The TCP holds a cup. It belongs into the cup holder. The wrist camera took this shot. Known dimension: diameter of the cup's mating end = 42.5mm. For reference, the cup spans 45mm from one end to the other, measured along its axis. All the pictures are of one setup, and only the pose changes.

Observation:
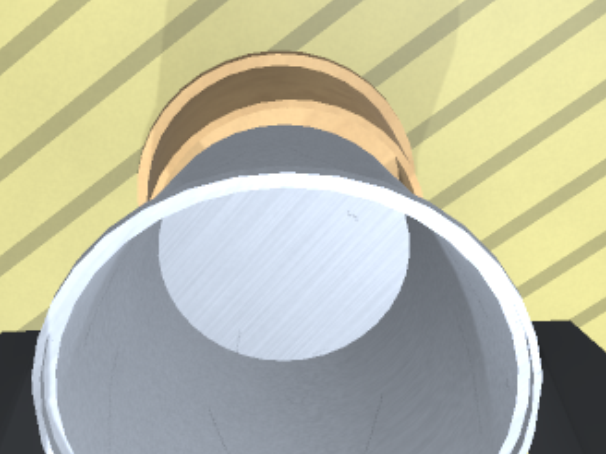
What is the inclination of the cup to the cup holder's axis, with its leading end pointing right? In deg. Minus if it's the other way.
5
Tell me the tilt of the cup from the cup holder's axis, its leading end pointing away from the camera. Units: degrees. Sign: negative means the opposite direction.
1
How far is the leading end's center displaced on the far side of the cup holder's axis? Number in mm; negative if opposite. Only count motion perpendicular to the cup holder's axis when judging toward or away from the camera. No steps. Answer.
-3
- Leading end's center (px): (283, 252)
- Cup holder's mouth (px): (287, 237)
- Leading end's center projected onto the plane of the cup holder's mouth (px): (277, 222)

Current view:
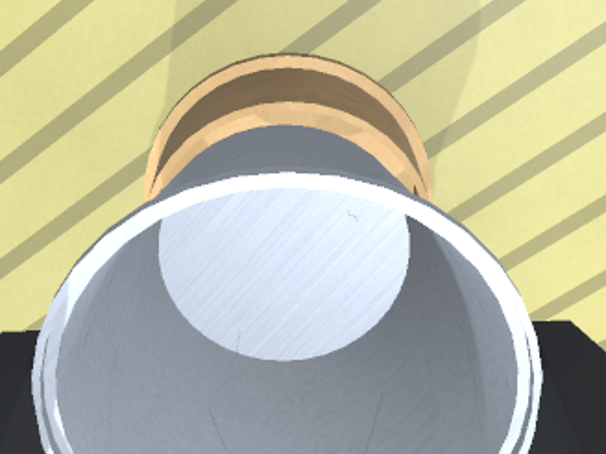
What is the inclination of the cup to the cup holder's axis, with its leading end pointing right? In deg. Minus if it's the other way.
0
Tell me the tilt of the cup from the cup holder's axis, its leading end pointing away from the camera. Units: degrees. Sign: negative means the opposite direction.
0
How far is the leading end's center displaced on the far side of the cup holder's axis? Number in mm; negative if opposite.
-2
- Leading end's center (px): (283, 252)
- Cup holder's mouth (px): (288, 245)
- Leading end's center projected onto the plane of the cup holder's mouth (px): (283, 237)

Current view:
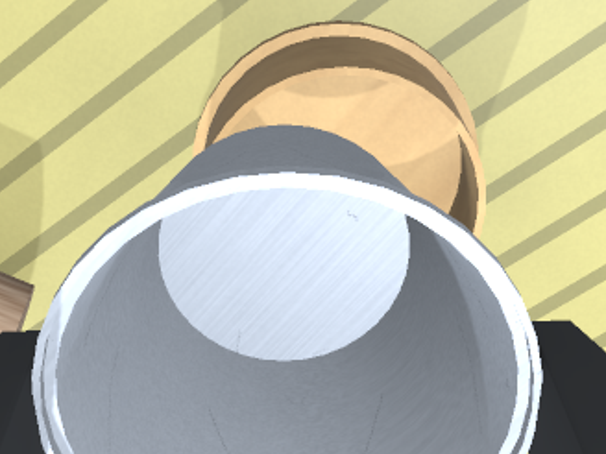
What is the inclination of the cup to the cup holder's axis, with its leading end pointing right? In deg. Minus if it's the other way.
0
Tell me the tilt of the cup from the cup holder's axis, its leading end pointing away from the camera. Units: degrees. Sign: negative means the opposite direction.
0
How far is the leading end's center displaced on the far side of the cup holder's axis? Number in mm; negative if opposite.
2
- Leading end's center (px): (283, 252)
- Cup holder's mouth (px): (340, 212)
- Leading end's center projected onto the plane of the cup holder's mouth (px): (283, 227)

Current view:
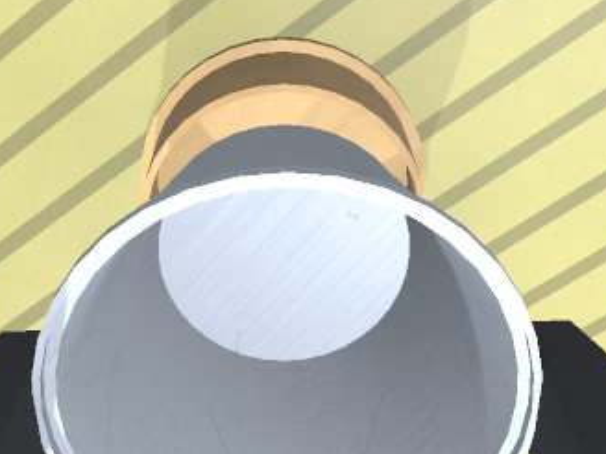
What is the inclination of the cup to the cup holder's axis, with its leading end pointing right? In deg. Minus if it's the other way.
0
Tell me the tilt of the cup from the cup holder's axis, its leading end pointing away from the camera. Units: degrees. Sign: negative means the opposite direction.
0
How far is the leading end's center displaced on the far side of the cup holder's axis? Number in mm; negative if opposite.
0
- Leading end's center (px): (283, 252)
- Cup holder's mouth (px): (283, 226)
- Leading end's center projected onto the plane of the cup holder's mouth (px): (283, 226)

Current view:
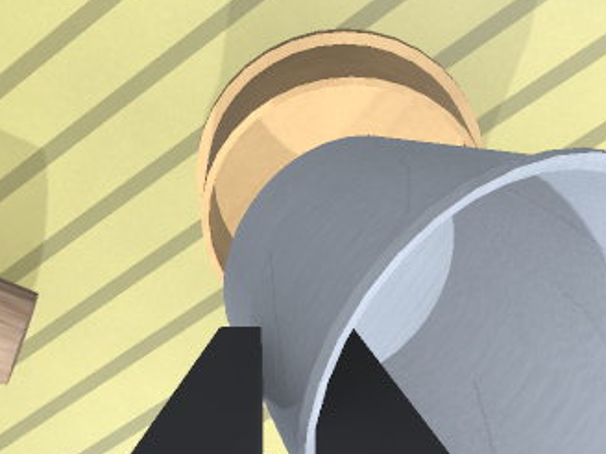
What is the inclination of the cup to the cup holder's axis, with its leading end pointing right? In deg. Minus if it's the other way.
-27
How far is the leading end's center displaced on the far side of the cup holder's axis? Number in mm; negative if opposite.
2
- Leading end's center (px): (345, 267)
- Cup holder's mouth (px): (346, 221)
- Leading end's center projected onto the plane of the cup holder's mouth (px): (340, 234)

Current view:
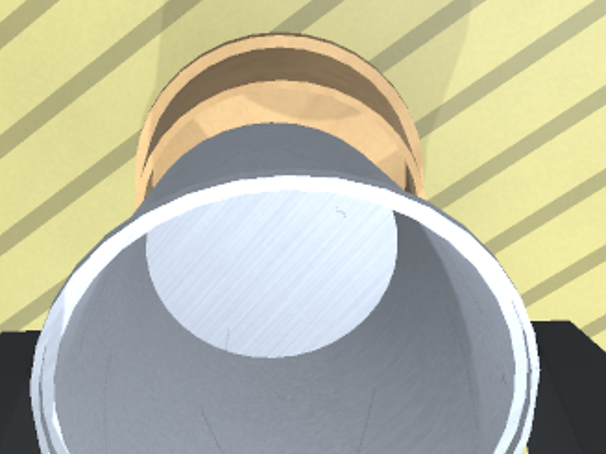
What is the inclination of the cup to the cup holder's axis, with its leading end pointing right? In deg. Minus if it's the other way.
-2
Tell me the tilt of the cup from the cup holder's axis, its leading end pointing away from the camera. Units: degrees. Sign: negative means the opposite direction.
-1
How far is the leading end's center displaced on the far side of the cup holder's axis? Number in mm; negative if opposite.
1
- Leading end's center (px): (272, 249)
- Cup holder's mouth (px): (280, 225)
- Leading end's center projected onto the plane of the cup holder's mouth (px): (271, 230)

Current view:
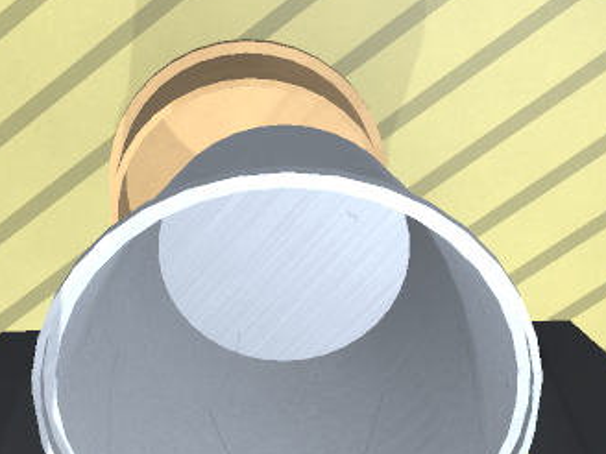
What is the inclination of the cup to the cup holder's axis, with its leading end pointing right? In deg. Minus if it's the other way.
3
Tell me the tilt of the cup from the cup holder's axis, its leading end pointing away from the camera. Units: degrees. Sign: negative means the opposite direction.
-3
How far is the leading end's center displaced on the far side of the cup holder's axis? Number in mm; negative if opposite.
1
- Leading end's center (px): (283, 252)
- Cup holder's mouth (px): (251, 219)
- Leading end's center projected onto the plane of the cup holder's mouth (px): (278, 219)

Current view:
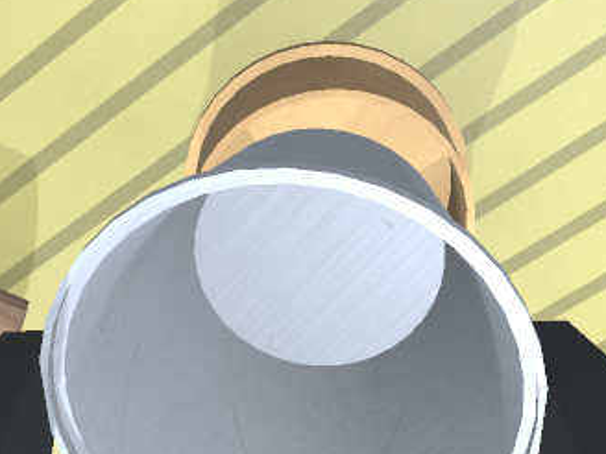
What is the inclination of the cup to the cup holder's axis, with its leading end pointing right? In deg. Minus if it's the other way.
7
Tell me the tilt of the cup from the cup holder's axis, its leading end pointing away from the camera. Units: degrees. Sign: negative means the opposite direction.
2
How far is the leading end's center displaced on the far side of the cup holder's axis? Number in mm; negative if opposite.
0
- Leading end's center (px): (318, 256)
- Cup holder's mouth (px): (331, 230)
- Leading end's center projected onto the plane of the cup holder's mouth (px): (316, 229)
